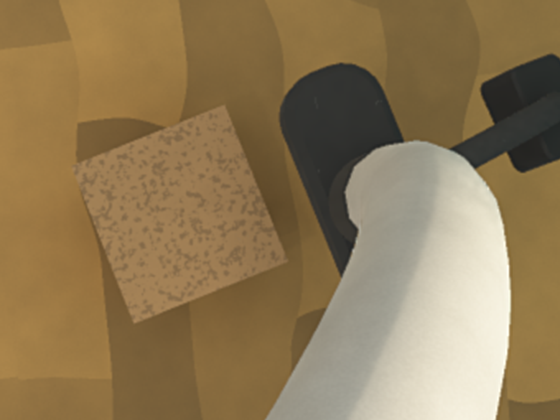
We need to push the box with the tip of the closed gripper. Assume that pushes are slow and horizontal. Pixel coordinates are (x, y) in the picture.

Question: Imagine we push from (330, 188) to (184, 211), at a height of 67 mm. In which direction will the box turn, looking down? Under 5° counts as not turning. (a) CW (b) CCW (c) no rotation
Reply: c
